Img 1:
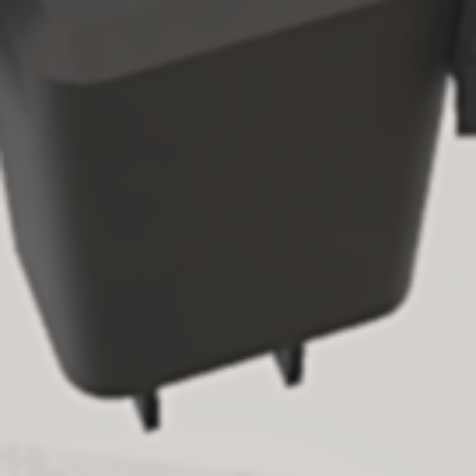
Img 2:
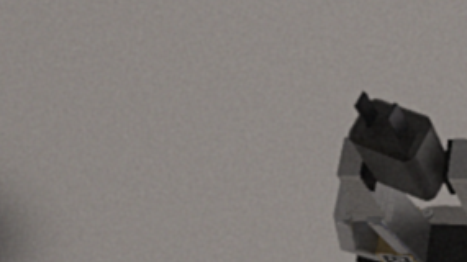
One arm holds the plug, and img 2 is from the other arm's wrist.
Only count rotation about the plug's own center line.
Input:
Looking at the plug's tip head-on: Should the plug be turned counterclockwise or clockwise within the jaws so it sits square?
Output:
Counterclockwise
